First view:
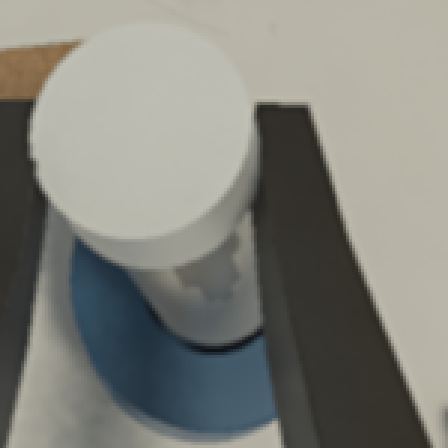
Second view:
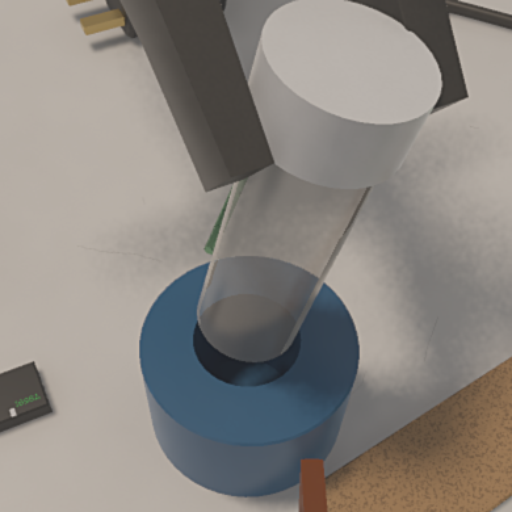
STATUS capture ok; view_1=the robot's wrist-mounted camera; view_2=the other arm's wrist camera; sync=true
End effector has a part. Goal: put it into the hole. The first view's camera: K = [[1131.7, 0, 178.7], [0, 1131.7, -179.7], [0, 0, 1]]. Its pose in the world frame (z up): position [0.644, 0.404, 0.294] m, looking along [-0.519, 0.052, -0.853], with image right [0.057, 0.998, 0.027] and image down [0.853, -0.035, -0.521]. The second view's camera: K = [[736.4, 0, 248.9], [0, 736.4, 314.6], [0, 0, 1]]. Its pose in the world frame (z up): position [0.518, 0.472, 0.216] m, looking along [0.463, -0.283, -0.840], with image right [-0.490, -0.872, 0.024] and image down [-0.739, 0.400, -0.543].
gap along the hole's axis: 8.5 mm
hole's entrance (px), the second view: (247, 338)
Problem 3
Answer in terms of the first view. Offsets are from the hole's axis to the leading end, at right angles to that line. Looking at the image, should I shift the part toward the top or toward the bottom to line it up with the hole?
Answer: Shift it toward the top of the image.
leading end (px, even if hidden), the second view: (246, 319)
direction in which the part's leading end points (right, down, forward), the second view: [-0.22, 0.54, 0.81]
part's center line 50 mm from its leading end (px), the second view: (300, 187)
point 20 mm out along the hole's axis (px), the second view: (248, 296)
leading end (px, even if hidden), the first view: (214, 274)
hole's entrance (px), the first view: (212, 278)
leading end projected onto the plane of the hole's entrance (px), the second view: (246, 336)
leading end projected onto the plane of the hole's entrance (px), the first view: (212, 282)
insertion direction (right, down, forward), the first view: [-0.03, 0.52, 0.85]
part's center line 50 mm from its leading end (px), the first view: (175, 195)
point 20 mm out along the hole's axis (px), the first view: (218, 260)
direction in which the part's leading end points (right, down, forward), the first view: [0.15, 0.58, 0.80]
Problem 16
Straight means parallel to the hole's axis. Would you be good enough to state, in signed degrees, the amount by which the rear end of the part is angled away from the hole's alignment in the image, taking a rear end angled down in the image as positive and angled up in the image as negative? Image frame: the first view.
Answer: -4°
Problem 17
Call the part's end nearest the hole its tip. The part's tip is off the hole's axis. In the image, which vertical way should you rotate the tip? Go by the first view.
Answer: Up
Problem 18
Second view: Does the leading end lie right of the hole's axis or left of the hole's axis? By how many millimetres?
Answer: left, 0.3 mm
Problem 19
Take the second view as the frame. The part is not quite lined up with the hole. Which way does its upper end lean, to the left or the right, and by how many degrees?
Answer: To the right, 11°
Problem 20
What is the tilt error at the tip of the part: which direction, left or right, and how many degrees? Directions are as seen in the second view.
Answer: Left, 11°
